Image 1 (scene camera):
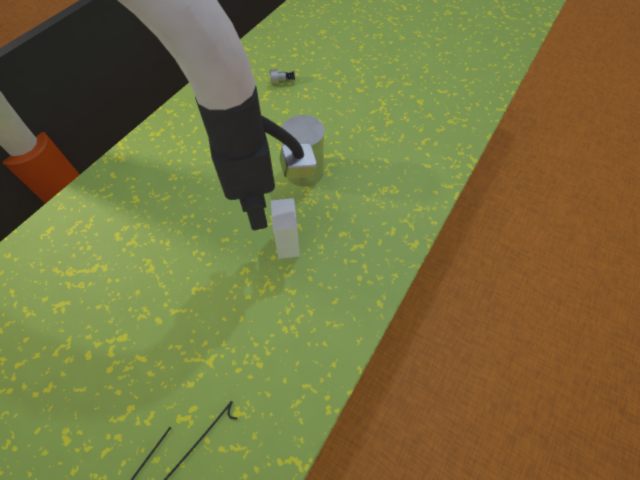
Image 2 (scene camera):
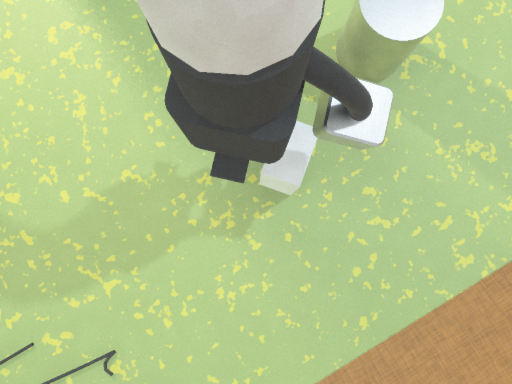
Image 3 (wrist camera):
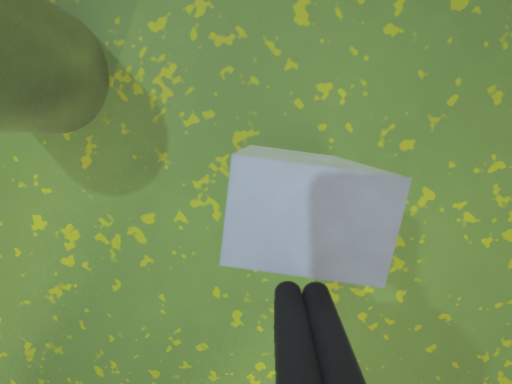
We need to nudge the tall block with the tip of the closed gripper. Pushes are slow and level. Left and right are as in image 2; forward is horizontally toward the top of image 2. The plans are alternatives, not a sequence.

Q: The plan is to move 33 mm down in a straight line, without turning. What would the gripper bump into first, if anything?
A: Nothing

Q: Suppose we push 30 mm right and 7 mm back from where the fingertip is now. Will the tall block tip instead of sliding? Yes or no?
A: Yes
